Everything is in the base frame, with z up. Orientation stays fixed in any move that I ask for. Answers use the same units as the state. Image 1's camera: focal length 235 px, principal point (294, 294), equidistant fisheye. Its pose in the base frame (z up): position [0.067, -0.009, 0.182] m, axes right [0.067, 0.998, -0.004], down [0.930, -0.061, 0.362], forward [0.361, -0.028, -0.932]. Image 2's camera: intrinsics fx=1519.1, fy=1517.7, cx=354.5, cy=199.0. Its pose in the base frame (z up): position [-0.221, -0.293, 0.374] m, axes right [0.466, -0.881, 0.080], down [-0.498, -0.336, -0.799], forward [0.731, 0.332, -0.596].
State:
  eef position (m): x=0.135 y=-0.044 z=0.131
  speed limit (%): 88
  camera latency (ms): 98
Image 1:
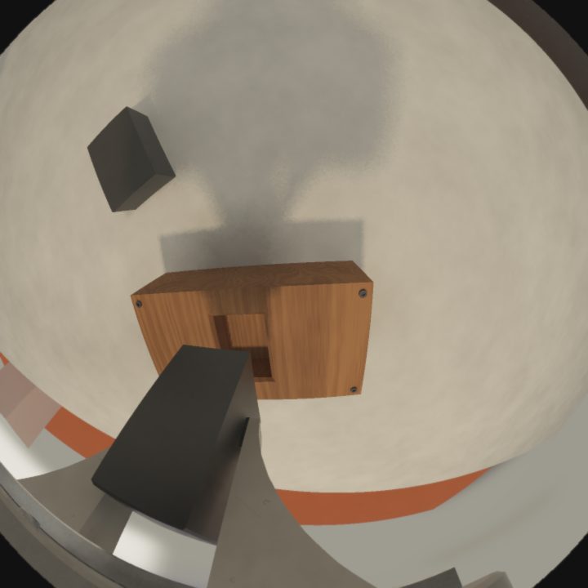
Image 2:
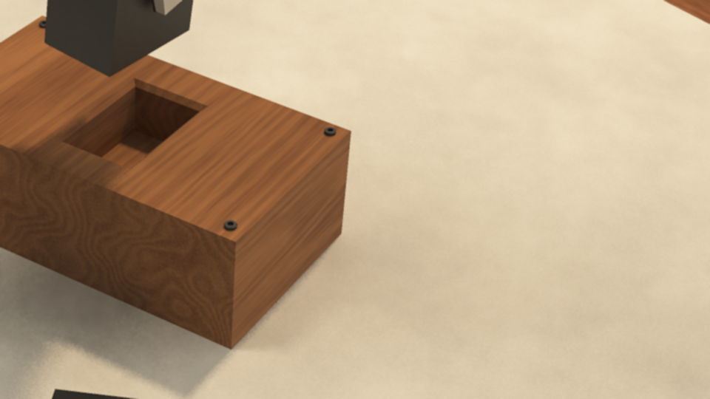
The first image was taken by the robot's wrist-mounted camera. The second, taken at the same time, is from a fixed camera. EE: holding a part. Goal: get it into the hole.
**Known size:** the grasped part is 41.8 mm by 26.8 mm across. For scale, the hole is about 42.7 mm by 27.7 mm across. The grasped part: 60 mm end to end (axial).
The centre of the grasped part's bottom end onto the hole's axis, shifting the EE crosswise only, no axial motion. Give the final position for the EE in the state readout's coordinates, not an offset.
x=0.142 y=-0.044 z=0.131

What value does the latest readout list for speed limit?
88%

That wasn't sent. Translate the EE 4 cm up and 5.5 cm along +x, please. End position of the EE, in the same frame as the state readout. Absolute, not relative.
x=0.190 y=-0.044 z=0.171
